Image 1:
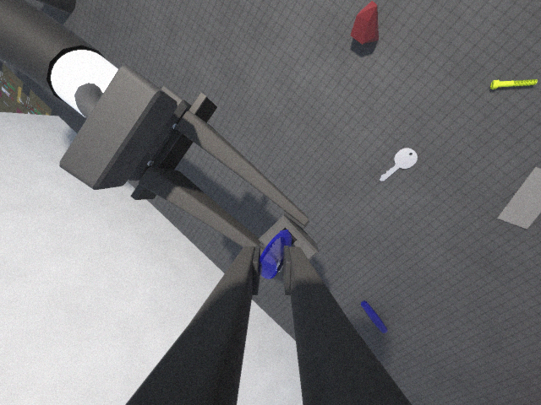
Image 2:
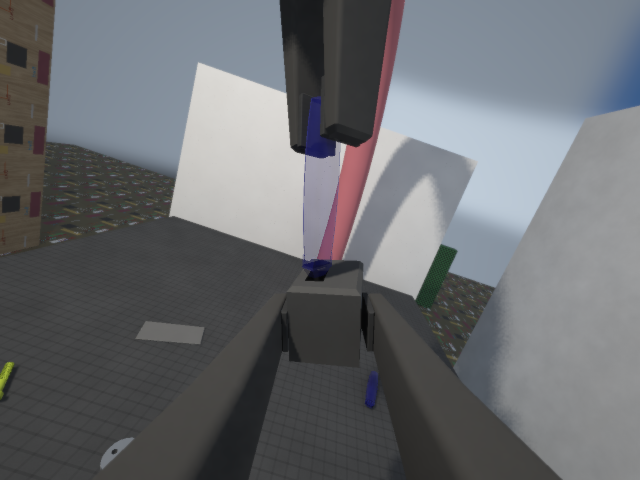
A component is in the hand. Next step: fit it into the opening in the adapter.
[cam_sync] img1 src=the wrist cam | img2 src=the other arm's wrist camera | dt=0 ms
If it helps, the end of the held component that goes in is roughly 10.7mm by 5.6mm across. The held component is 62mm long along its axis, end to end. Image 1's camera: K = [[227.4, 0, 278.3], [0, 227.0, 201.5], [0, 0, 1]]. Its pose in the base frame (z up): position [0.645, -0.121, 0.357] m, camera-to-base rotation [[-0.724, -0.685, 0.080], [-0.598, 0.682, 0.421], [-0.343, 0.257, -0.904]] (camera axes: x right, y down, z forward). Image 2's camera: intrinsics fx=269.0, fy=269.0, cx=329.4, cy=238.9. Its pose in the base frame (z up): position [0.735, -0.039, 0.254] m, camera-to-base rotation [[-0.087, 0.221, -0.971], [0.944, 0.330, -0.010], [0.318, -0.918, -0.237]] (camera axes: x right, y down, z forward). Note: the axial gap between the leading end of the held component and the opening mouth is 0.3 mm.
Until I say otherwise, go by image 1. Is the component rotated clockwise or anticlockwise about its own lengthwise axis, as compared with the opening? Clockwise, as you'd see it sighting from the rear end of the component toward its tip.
Clockwise
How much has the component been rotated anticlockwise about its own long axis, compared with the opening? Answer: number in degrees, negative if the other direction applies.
-32.4
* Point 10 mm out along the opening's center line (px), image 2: (316, 250)
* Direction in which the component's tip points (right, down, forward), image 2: [-0.06, 0.97, 0.22]
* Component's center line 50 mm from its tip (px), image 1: (272, 258)
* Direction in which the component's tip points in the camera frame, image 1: [0.17, -0.07, 0.98]
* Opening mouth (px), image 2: (317, 275)
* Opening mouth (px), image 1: (287, 236)
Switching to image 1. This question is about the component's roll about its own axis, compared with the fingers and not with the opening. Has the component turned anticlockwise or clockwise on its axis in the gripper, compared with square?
Anticlockwise
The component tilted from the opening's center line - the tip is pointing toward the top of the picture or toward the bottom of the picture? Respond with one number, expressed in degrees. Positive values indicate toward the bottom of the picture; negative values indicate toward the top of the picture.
-2.7
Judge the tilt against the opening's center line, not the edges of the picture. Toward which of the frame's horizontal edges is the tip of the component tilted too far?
Toward the top edge
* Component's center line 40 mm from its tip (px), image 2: (322, 169)
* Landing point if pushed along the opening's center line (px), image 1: (286, 236)
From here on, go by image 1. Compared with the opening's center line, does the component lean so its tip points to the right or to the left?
Right
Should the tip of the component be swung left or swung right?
It should be swung left.
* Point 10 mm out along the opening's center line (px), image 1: (286, 239)
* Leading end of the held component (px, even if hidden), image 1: (286, 236)
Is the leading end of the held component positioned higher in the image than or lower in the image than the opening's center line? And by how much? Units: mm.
Higher, 0.4 mm
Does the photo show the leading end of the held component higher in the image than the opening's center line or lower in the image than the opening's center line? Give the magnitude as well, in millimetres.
Higher, 0.4 mm
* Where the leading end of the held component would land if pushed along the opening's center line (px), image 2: (316, 276)
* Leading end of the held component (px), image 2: (316, 275)
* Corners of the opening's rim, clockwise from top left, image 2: (311, 269), (328, 270), (323, 281), (304, 280)
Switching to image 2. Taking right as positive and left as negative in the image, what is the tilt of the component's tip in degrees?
-3.5°
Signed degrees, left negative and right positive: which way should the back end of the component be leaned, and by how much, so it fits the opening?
-3.5°
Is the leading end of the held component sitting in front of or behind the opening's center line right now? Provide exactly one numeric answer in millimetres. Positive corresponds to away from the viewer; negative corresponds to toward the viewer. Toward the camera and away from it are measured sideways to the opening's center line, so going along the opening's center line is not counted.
-0.7
